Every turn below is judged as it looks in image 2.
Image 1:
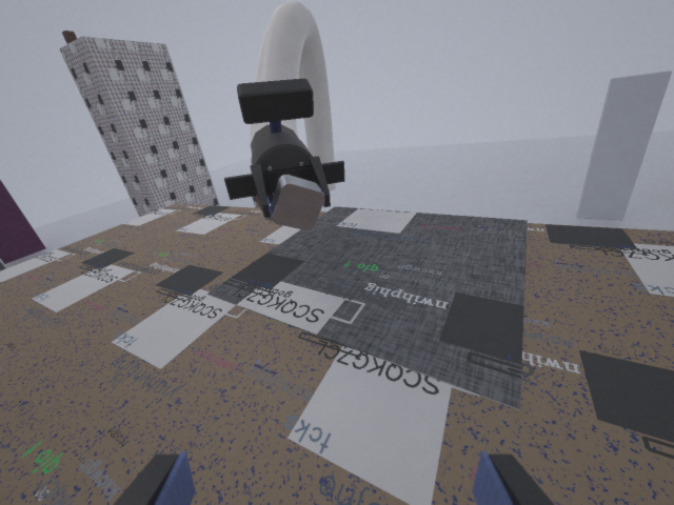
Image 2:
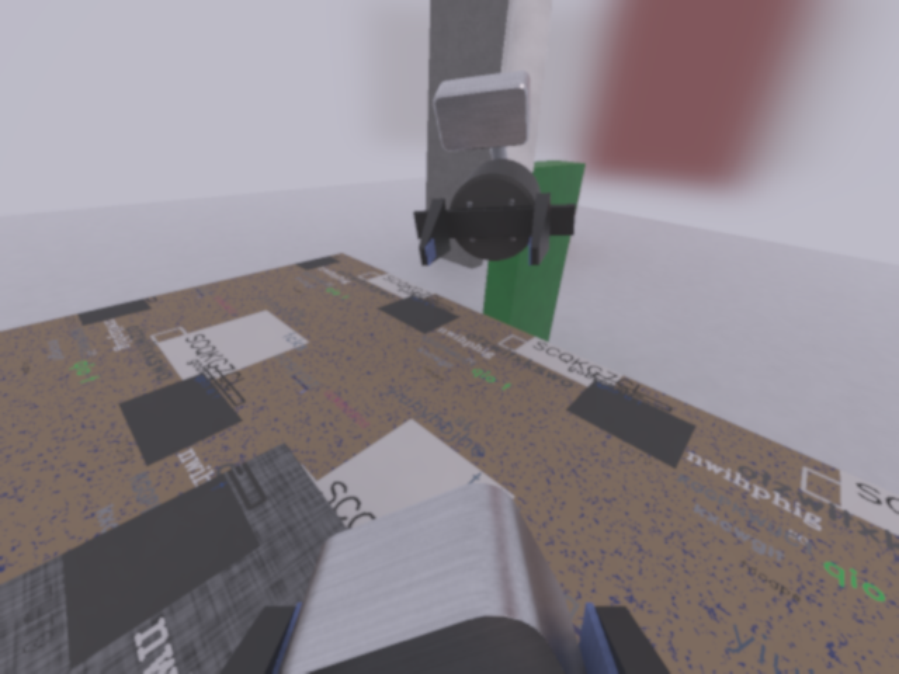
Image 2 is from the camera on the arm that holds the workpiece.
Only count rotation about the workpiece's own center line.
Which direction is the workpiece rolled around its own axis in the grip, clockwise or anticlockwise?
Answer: Anticlockwise
